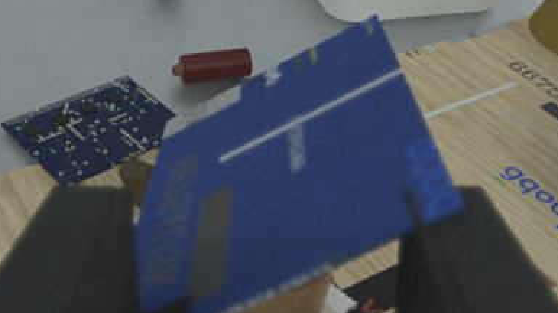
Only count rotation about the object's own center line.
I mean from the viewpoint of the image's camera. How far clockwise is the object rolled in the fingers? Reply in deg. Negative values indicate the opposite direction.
-29
